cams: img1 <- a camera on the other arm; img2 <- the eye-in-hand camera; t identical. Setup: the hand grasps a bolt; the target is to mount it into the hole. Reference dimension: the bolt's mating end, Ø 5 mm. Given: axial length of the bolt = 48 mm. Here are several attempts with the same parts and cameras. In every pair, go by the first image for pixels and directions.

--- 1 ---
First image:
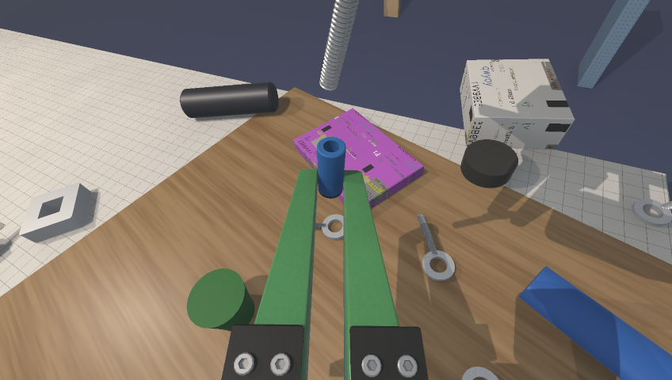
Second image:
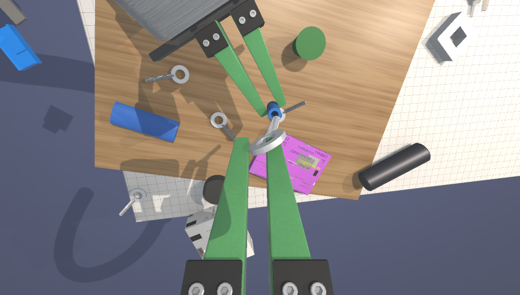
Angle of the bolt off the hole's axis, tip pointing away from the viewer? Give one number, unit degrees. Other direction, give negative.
5
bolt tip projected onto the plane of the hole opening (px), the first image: (327, 154)
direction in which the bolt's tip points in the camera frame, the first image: [-0.20, 0.51, 0.83]
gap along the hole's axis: 26.9 mm

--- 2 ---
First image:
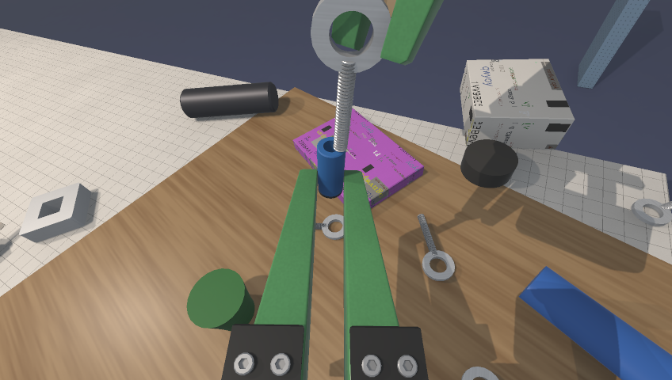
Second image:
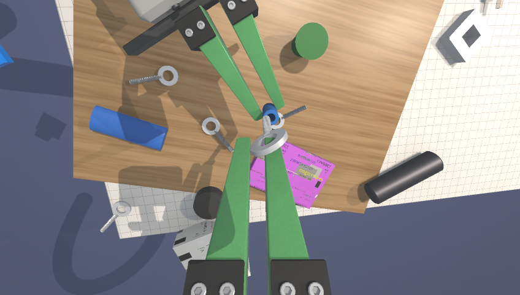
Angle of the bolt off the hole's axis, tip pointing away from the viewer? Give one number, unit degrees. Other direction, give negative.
-3
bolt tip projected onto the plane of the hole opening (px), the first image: (340, 148)
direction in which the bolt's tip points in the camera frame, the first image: [-0.06, 0.63, 0.78]
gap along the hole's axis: 0.3 mm

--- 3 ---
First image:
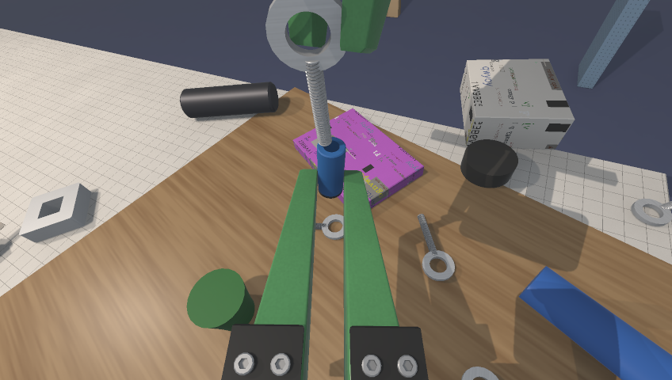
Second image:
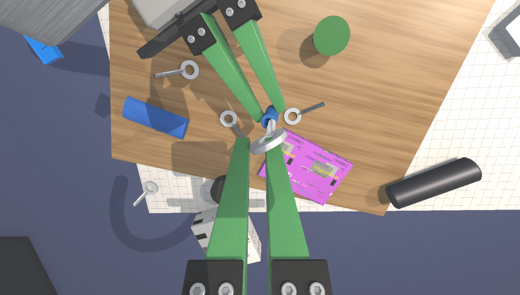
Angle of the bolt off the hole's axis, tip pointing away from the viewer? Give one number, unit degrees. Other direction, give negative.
3
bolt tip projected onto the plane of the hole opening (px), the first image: (325, 143)
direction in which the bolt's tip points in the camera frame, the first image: [0.07, 0.55, 0.83]
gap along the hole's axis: 1.1 mm

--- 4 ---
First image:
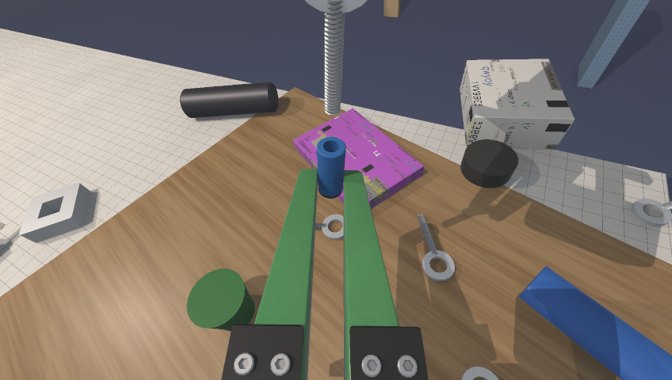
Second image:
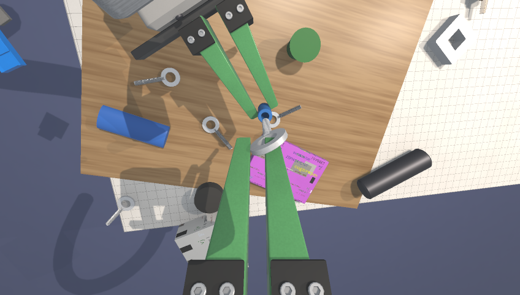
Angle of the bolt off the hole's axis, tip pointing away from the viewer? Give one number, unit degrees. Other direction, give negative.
0
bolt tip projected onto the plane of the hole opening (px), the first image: (331, 146)
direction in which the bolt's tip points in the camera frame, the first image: [-0.03, 0.59, 0.80]
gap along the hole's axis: 15.2 mm

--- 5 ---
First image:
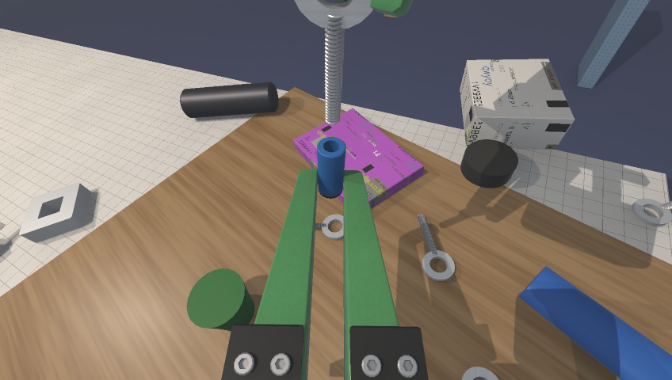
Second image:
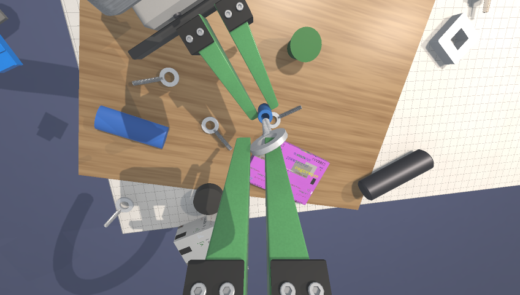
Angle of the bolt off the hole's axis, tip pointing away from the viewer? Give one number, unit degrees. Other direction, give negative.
0
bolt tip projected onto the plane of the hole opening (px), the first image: (331, 145)
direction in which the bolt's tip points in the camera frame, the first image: [-0.03, 0.59, 0.80]
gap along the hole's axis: 11.6 mm

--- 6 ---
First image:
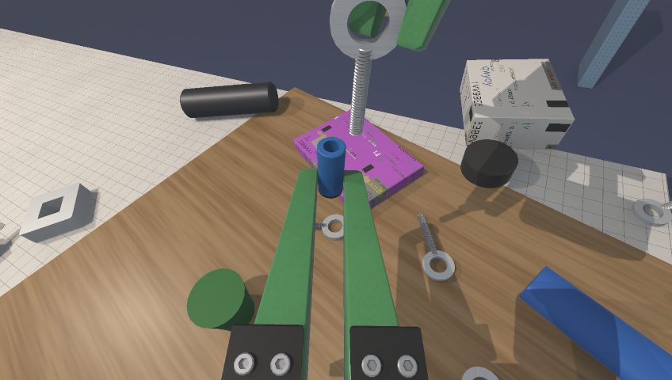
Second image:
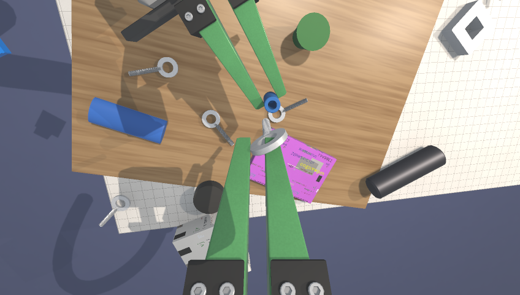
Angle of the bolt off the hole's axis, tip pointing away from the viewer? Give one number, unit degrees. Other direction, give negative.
0
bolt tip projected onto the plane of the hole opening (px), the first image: (355, 132)
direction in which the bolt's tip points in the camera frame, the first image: [-0.03, 0.59, 0.80]
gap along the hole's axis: 0.1 mm
